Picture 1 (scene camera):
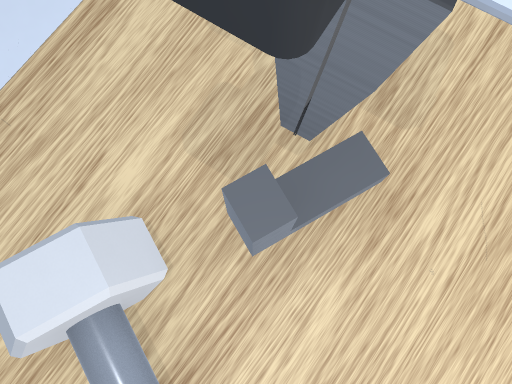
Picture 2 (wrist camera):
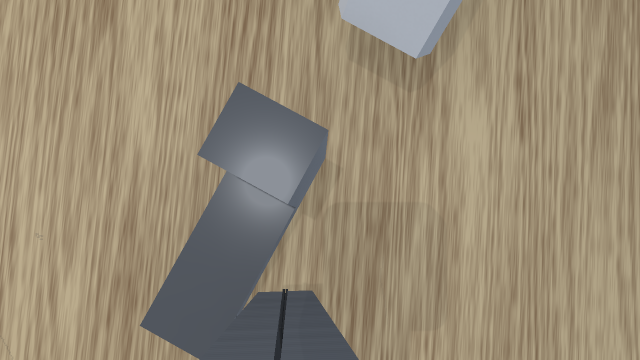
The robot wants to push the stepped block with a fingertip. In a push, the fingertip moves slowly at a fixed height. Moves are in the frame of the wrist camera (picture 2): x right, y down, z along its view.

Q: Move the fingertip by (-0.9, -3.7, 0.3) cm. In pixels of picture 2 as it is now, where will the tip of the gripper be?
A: (256, 180)

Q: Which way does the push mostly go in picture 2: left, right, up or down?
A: up

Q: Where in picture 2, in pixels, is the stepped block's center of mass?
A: (249, 208)

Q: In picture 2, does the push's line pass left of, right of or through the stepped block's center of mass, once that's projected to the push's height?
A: Right of it

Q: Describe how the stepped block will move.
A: It slides, and turns counterclockwise by about 20° (seen from above).

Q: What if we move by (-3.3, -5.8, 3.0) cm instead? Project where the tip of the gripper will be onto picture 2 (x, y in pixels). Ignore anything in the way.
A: (198, 122)

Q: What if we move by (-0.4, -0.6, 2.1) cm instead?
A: (281, 276)

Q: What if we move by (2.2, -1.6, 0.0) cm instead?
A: (365, 256)

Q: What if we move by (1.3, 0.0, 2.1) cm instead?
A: (331, 293)

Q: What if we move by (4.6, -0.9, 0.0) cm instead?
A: (448, 281)

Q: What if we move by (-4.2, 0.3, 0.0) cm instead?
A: (140, 322)
